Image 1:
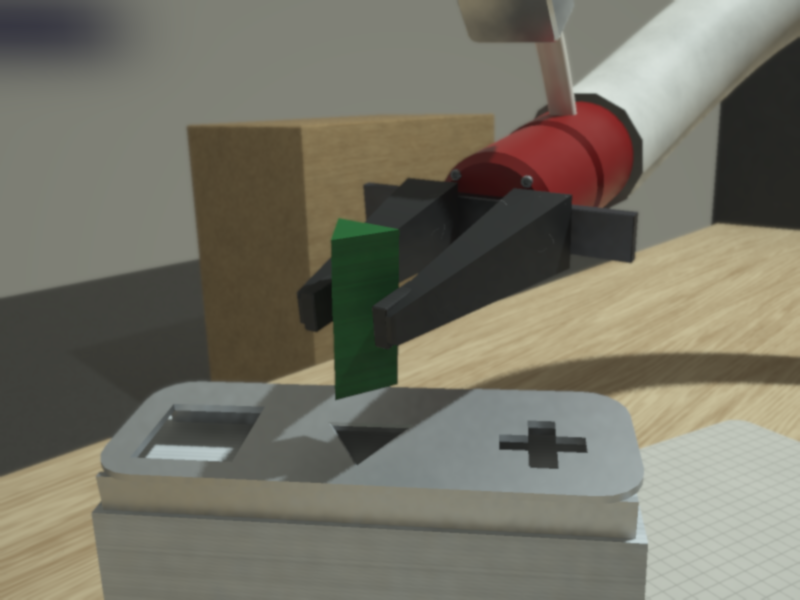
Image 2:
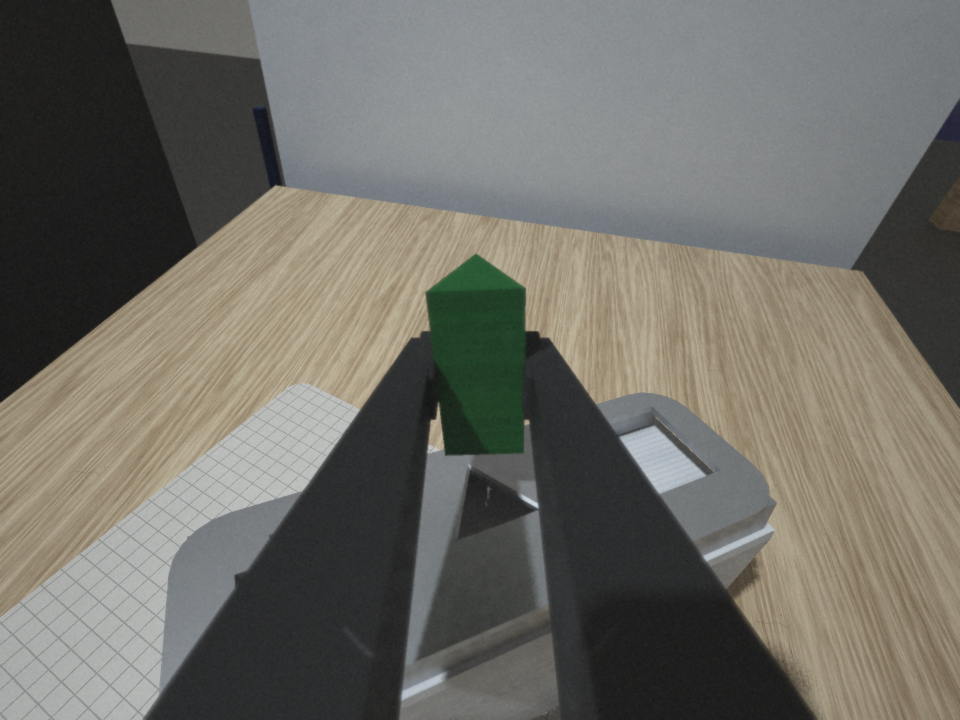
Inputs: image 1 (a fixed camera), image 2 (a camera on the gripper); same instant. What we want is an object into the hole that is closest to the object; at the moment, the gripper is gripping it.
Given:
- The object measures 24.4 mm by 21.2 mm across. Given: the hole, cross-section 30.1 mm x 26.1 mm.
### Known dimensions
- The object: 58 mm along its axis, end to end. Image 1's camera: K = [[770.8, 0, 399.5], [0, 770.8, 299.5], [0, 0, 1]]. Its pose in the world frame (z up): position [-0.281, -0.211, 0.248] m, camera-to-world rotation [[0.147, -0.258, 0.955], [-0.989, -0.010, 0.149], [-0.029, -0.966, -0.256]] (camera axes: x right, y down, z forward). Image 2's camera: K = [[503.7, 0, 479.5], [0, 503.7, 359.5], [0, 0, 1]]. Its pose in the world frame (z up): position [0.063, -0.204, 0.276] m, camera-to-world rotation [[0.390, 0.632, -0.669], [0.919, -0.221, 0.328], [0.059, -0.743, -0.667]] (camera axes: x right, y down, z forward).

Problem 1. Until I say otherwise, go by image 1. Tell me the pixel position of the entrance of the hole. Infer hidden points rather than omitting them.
(365, 436)
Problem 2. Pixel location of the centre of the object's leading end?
(358, 383)
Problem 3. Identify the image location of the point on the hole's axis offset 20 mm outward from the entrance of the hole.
(362, 389)
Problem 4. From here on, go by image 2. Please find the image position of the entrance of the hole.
(489, 502)
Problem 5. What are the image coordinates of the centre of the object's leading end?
(484, 438)
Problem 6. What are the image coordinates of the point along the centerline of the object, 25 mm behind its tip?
(481, 377)
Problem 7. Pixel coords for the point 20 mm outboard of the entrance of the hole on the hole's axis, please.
(490, 461)
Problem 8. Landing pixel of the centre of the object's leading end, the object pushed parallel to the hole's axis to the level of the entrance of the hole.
(483, 491)
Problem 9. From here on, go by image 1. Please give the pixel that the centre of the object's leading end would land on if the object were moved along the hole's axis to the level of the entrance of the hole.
(363, 444)
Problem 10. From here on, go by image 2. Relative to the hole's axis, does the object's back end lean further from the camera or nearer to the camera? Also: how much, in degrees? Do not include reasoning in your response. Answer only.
1.3 degrees nearer
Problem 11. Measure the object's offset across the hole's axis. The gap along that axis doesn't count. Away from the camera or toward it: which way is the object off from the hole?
away
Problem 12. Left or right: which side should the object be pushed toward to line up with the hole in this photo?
right
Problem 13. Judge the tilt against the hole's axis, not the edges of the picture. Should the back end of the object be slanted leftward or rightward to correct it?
It should be slanted rightward.
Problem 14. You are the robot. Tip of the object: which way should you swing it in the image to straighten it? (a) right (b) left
b
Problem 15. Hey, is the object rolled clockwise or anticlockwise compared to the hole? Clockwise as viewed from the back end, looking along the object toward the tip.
clockwise
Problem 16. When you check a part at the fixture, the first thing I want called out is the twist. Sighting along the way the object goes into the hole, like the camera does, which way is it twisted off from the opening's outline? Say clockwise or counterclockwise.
clockwise
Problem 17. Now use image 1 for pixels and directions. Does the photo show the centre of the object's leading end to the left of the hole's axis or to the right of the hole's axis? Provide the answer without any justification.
left
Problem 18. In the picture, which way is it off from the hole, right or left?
left
